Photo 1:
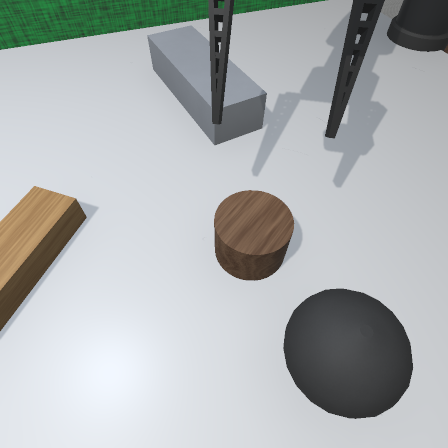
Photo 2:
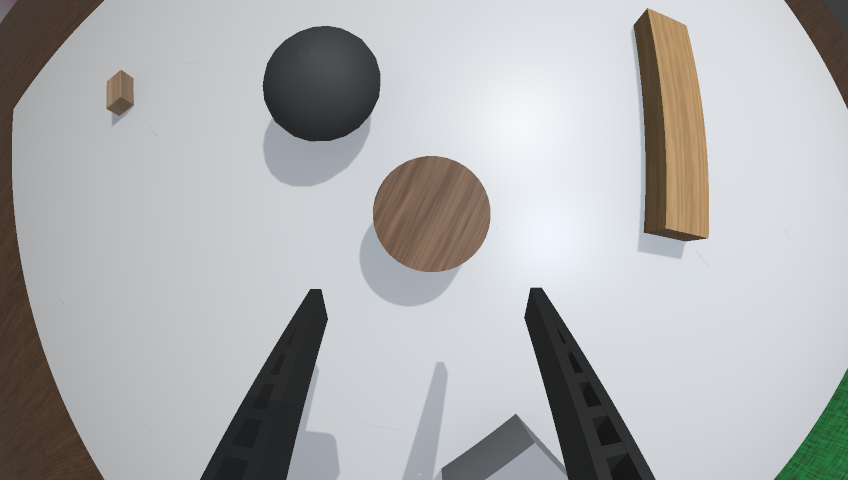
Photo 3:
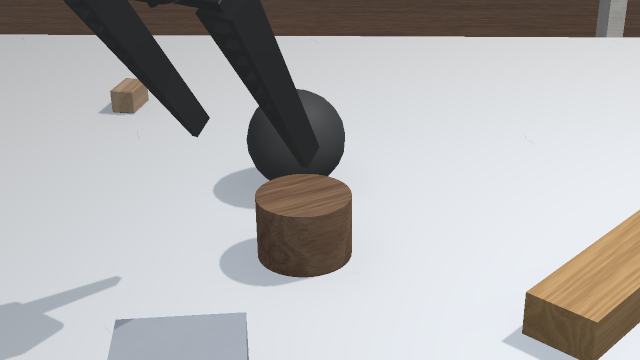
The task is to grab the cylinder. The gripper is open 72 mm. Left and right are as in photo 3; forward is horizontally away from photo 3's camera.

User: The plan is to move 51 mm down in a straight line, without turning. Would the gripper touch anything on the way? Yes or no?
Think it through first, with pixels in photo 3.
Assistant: Path of the gripper's tip: (253, 141) to (257, 223)
Height above the table: 89 mm to 38 mm
Nothing is in the way.
Answer: No
